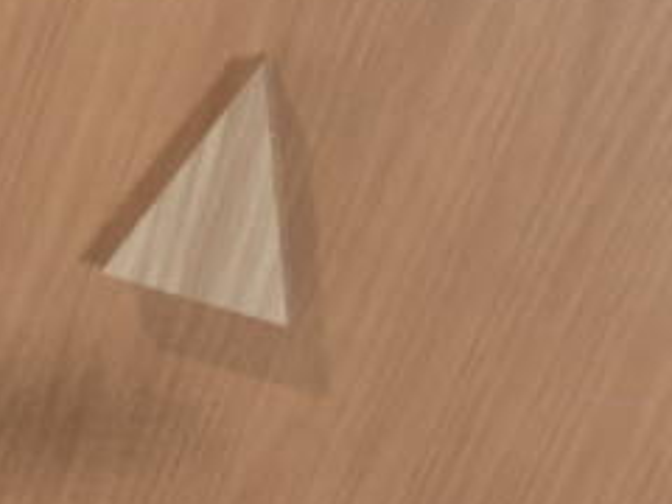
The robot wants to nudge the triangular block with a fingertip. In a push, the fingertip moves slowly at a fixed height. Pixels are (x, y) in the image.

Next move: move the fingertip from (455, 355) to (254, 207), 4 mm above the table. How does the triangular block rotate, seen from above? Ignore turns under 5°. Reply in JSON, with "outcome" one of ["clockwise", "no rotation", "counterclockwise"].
{"outcome": "no rotation"}
